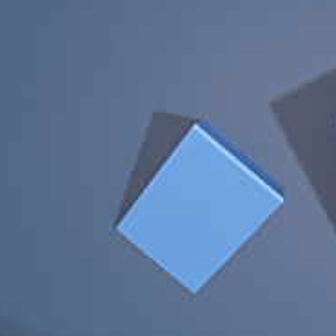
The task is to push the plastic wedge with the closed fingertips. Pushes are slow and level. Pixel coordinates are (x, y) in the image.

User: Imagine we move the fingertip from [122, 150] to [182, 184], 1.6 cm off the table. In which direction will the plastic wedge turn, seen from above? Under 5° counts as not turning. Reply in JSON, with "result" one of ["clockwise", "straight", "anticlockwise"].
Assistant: {"result": "straight"}

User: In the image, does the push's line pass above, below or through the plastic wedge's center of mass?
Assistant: Through it
